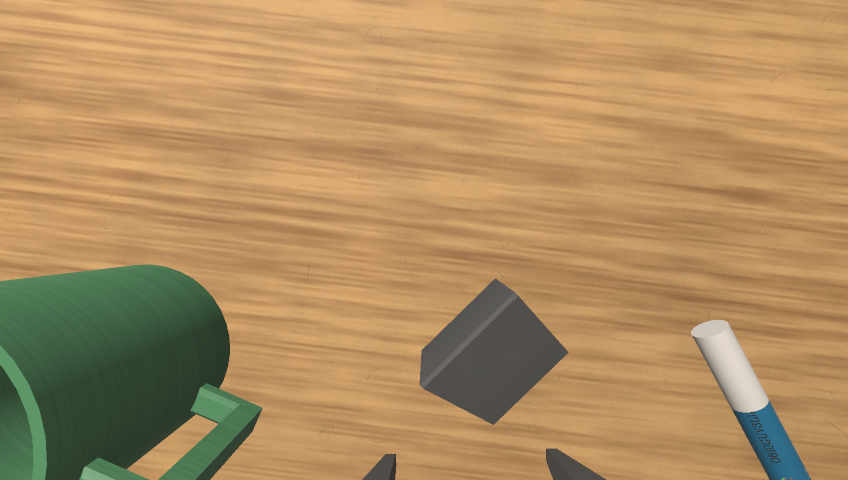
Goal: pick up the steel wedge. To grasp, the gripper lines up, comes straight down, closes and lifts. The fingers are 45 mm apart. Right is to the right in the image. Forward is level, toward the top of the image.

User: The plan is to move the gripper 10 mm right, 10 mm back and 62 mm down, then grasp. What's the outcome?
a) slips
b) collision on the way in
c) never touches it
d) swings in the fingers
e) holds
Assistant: a
